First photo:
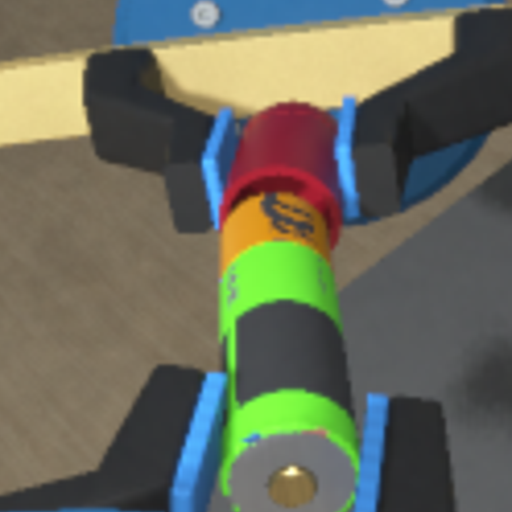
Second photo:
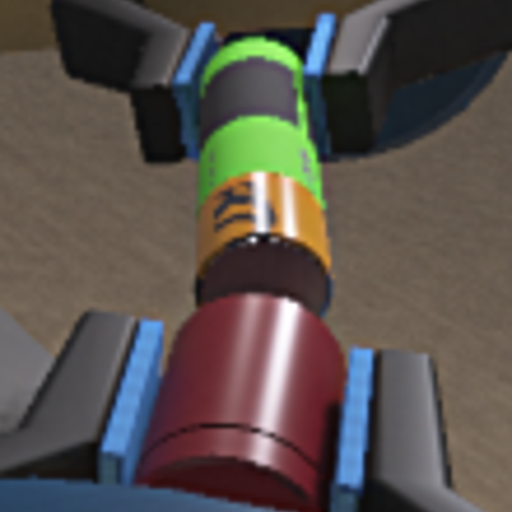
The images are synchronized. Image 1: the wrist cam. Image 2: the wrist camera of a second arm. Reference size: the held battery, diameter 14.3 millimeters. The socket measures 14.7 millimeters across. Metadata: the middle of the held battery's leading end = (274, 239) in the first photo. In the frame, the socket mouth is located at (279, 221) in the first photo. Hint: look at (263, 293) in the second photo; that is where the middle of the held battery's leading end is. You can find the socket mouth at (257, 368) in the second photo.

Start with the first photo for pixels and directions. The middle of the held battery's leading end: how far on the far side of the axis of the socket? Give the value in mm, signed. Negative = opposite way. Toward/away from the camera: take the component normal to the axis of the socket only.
-2
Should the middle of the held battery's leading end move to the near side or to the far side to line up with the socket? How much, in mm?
2 mm to the far side
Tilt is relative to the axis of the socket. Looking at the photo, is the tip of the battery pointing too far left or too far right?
It's pointing too far left.
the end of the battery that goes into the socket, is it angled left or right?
left
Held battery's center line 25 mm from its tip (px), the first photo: (282, 343)
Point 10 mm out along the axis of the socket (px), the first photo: (272, 256)
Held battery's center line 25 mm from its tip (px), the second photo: (258, 177)
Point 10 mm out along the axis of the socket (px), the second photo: (268, 310)
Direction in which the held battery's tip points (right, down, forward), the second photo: [0.02, 0.55, -0.84]
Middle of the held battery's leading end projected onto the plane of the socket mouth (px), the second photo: (252, 348)
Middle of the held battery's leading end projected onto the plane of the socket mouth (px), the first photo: (281, 206)
